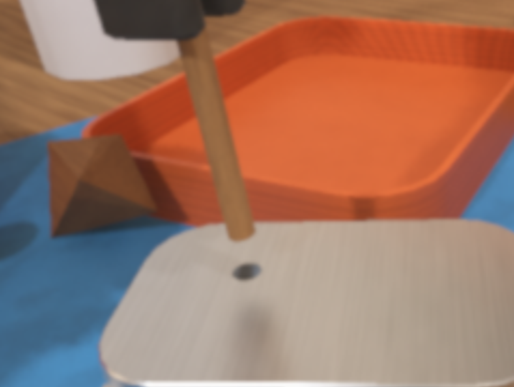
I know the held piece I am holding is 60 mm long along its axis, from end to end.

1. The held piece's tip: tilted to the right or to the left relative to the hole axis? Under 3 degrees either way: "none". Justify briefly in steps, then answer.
Tip at (241, 233)
30 mm back along its center line: (208, 102)
If it were straight, that would be at (220, 99)
The difference has a component of 12.5 px to the left
At about 5.37 px/mm, that's 12.5 / 5.37 = 2.3 mm
Its back end leans asin(2.3 / 30) = 4° that way, so its tip points to the right
So: right

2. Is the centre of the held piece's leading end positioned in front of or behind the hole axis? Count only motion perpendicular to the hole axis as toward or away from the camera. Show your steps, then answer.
Tip at (241, 233), hole at (247, 271)
Gap along the axis ≈ 10.9 mm
Pushed straight in, it lands at (248, 276)
Its miss has a component of 5.5 px toward the viewer
Scale that way ≈ 2.66 px/mm
Offset = 5.5 / 2.66 = 2.1 mm
So: in front

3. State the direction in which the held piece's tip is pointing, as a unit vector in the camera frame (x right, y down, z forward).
[0.13, 0.89, 0.44]

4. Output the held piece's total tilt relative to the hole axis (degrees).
5 degrees
